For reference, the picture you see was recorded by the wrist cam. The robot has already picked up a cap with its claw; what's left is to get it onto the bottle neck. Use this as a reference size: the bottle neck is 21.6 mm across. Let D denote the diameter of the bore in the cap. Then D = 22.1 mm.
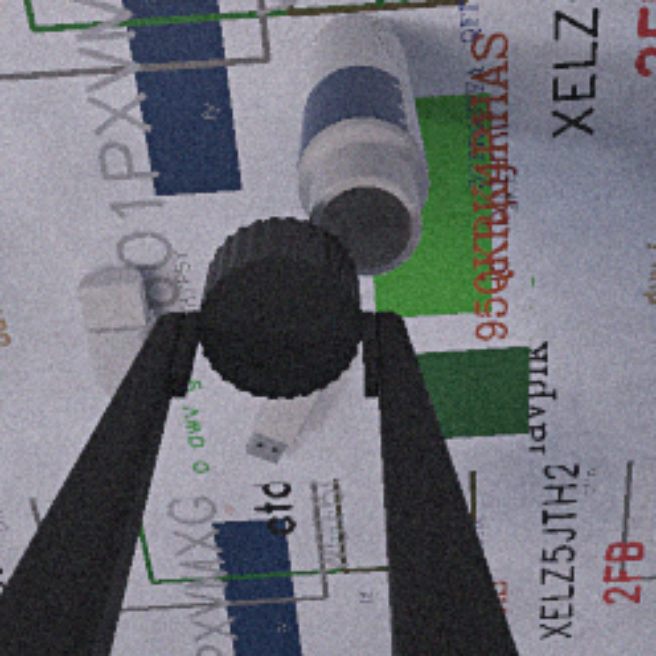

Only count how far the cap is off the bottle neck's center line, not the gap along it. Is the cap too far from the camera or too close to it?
Too far from the camera, by 7.2 mm.

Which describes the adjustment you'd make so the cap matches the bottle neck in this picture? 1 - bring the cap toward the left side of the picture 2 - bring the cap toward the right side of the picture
2
